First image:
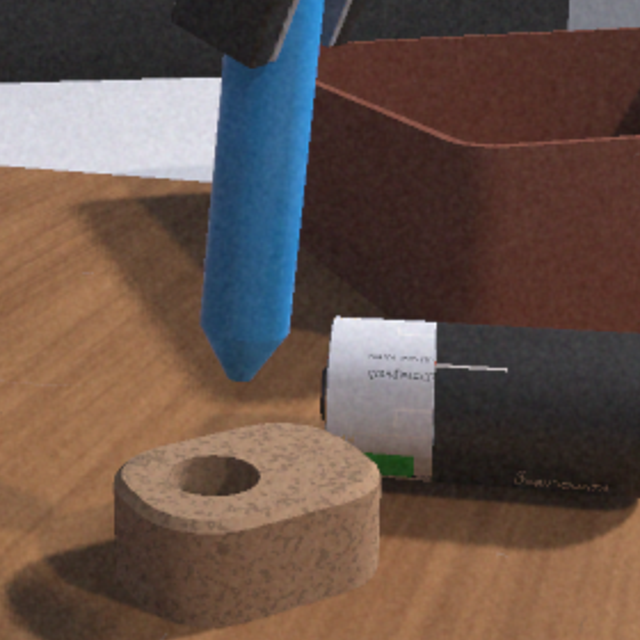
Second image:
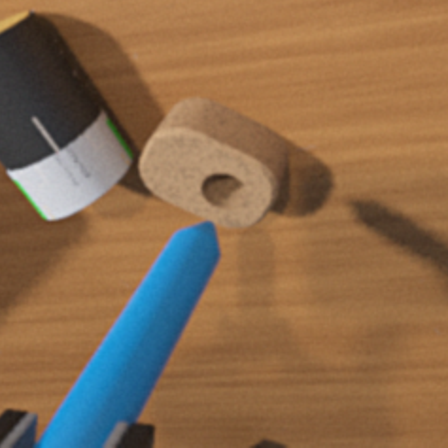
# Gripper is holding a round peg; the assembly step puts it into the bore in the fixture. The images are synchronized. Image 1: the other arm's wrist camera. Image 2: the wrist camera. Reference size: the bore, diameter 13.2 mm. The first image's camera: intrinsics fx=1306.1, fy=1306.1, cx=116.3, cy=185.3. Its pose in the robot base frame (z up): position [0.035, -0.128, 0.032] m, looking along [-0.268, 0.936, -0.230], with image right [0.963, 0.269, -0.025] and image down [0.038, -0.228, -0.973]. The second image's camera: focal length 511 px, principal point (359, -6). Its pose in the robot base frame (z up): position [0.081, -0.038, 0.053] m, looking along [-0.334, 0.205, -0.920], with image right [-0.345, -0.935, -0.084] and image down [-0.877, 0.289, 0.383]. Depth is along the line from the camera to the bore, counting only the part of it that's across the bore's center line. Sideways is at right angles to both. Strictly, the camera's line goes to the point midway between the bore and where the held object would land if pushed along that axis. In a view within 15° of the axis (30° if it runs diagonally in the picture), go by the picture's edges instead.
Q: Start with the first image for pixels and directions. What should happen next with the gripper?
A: Swing the round peg's rear end 6° to the left, pivoting on its tip. Shift the round peg 4 mm to the left and 5 mm away from the viewer. Then push it straight in.
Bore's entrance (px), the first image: (214, 475)
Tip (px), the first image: (239, 377)
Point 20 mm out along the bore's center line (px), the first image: (212, 342)
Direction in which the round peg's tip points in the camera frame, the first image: [-0.07, 0.98, 0.21]
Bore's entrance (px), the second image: (224, 191)
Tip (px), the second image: (209, 226)
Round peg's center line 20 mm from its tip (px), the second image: (166, 299)
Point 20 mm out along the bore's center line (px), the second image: (196, 253)
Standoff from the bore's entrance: 17 mm
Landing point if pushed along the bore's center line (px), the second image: (231, 175)
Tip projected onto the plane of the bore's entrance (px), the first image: (239, 492)

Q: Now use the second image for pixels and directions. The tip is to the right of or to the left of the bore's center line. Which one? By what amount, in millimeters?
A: 0 mm
